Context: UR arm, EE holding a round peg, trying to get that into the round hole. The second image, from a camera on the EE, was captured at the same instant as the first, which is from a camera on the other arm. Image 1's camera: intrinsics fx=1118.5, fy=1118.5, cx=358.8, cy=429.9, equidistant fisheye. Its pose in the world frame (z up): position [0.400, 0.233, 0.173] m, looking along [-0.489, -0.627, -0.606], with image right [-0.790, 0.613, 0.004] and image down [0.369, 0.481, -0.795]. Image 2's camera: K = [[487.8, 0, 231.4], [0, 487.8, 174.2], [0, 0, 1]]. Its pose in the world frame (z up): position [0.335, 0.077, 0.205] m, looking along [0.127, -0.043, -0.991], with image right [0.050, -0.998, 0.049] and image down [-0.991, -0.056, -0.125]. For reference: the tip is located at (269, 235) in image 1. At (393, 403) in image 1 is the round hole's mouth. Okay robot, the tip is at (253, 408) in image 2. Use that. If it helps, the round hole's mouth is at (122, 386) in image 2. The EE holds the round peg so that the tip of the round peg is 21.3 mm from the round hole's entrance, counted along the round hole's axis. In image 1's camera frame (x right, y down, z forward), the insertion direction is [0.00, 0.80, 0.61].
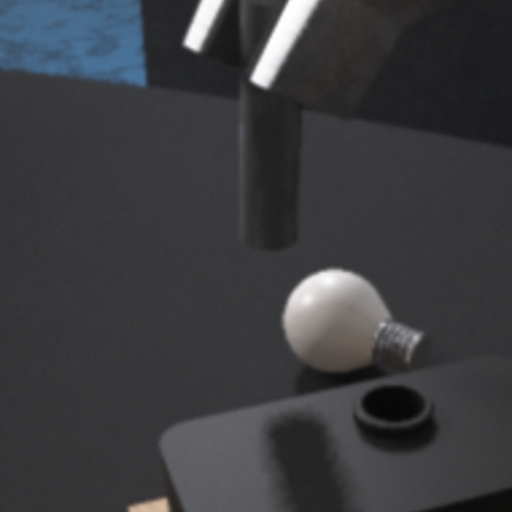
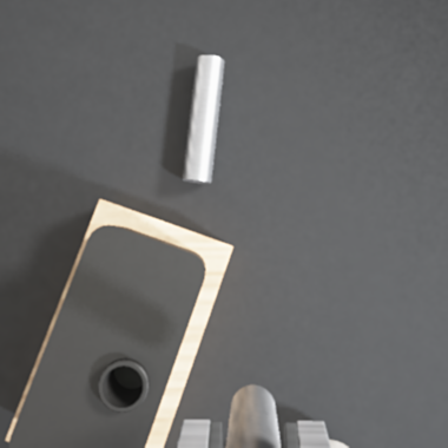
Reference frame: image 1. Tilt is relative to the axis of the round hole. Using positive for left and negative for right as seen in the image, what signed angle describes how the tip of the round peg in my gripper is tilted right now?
3.0°

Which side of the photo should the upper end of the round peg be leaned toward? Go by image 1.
The left.
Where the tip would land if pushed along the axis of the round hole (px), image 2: (246, 384)
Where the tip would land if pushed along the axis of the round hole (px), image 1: (273, 324)

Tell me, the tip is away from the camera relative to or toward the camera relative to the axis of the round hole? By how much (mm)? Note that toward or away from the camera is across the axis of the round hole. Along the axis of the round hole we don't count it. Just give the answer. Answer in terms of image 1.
Away, 29.5 mm

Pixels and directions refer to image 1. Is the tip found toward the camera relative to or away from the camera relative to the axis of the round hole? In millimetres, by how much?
Away, 29.5 mm
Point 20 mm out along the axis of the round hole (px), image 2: (110, 409)
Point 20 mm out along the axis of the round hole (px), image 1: (395, 314)

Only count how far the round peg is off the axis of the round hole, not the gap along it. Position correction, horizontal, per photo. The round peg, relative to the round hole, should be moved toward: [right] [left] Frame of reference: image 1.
Right

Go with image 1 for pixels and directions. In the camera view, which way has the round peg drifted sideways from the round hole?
To the left

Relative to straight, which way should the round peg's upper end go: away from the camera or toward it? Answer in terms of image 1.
Its upper end should go away from the camera.

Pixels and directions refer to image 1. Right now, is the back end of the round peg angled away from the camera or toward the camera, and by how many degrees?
Toward the camera, 4.2 degrees
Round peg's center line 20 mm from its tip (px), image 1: (270, 148)
